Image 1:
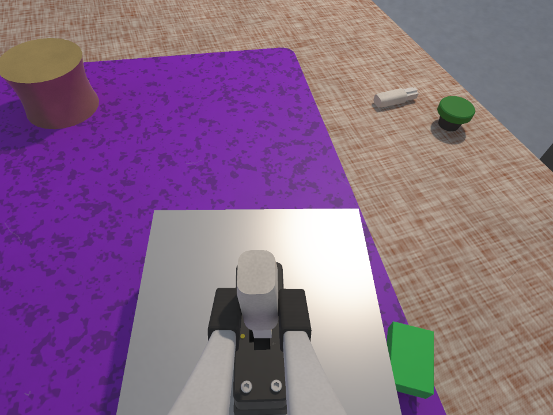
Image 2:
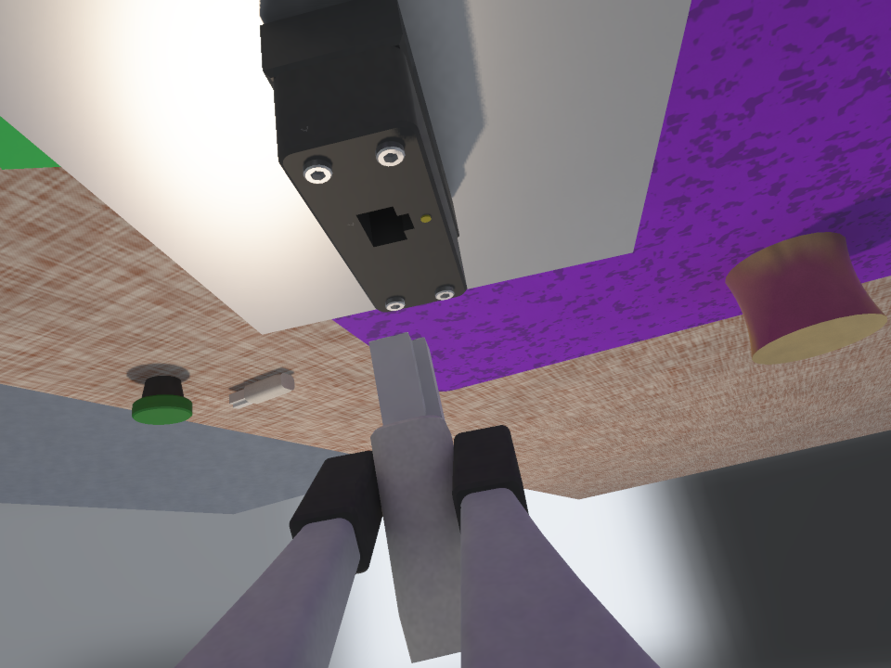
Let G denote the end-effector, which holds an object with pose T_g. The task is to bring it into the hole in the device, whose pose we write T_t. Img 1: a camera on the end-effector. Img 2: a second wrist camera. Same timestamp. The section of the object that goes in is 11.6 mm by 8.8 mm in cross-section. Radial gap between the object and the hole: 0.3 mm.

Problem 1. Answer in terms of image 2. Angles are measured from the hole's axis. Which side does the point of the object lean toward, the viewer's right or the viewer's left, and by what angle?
The viewer's left, 3°
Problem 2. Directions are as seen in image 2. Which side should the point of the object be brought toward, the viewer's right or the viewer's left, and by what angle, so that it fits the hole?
The viewer's right, 3°
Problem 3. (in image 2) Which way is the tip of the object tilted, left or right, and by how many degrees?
Left, 3 degrees
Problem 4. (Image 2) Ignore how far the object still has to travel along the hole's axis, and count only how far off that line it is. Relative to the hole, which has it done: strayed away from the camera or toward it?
toward
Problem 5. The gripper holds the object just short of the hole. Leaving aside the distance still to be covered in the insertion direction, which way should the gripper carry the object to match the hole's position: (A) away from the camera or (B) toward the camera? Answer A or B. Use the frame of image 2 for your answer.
A
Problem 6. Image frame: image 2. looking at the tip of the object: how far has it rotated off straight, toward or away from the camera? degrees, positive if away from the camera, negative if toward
+4°
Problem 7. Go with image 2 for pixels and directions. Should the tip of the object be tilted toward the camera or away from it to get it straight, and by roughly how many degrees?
Toward the camera, 4°
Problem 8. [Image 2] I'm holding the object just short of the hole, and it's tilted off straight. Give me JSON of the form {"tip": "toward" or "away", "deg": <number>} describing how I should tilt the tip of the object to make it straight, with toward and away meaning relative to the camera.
{"tip": "toward", "deg": 4}
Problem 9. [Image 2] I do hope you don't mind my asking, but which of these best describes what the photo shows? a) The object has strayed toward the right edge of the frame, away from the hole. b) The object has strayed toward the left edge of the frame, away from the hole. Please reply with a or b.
b
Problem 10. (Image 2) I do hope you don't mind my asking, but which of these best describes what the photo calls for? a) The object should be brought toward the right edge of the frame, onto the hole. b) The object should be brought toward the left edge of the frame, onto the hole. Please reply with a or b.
a
